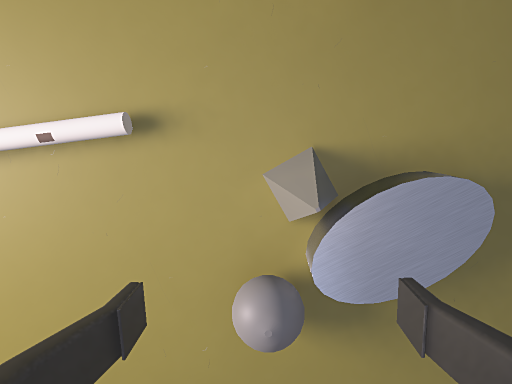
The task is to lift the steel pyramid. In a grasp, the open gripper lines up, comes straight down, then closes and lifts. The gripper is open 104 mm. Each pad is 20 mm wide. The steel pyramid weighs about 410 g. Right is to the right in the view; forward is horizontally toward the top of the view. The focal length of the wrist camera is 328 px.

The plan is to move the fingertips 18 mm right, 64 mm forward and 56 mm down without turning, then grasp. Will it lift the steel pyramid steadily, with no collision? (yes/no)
no
